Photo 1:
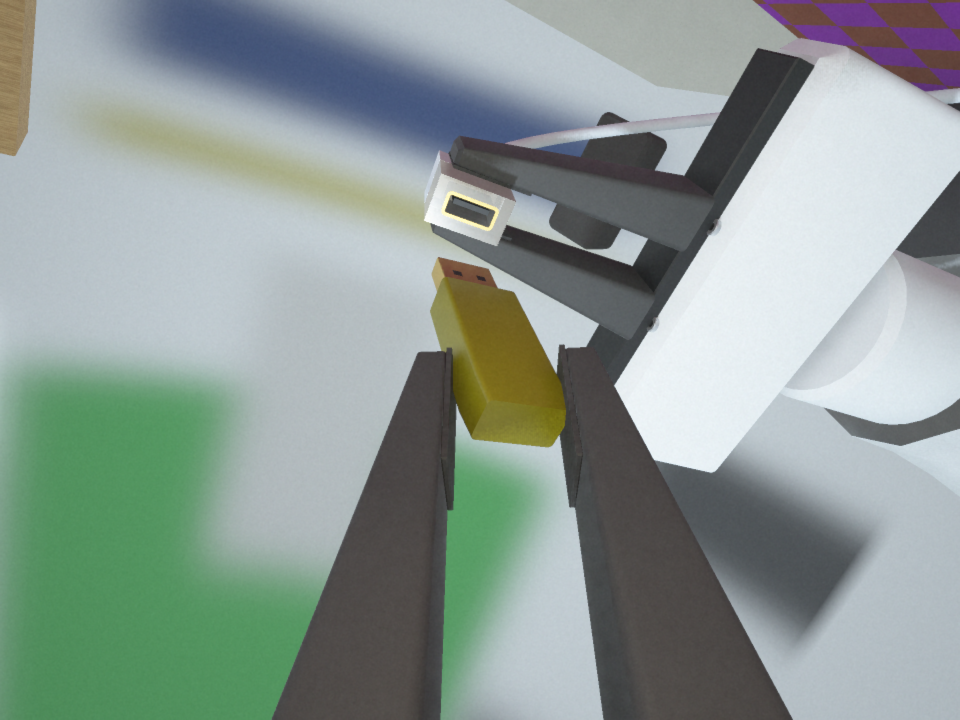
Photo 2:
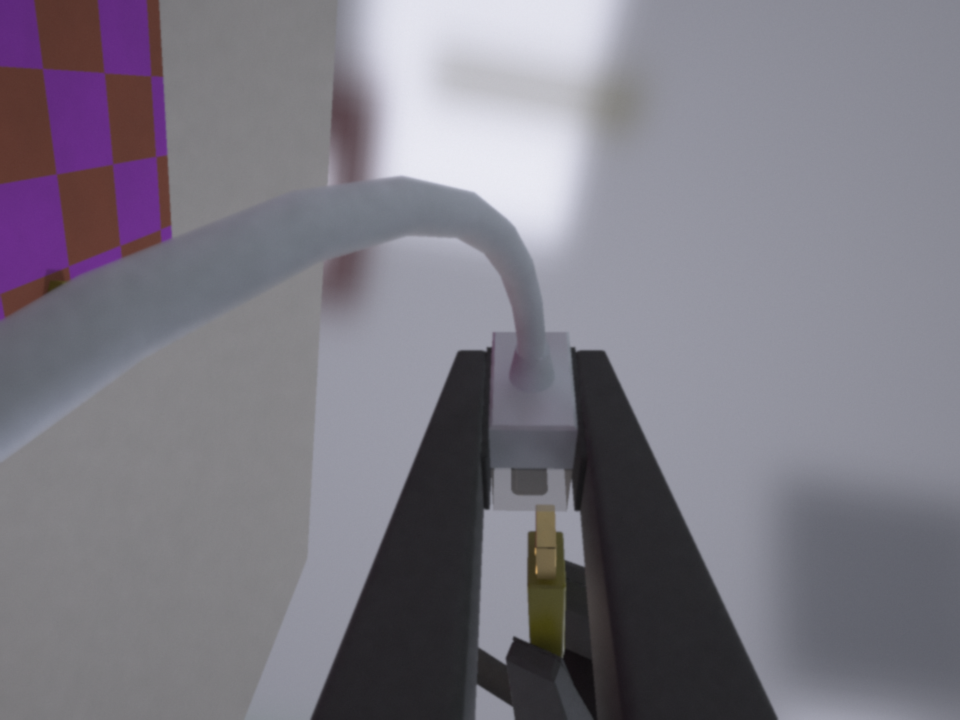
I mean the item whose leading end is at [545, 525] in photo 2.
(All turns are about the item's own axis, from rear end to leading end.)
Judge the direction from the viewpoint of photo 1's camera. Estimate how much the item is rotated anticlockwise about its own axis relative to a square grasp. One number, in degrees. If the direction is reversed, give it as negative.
-23
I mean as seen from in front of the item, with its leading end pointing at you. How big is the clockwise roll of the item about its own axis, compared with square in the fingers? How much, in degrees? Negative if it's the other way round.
-23
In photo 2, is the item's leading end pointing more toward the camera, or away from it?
toward
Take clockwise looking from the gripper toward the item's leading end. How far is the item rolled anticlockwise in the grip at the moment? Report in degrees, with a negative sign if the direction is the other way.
-23
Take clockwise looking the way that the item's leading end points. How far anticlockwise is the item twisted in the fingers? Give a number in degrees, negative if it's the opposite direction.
-23
